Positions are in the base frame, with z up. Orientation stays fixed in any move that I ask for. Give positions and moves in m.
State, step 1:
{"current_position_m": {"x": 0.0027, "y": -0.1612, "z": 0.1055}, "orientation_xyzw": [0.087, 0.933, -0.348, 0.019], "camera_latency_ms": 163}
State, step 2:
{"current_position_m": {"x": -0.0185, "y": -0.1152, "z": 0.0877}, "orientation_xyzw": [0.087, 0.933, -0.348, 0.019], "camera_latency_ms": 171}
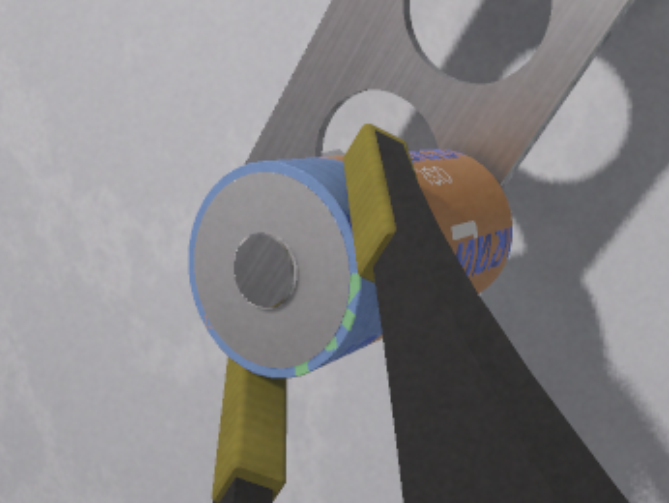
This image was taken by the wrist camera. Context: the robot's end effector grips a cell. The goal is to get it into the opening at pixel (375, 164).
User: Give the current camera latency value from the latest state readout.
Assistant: 171 ms

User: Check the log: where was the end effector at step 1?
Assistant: {"x": 0.0027, "y": -0.1612, "z": 0.1055}

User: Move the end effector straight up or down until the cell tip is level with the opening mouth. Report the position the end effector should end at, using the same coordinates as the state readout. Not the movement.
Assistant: {"x": -0.0185, "y": -0.1152, "z": 0.0841}
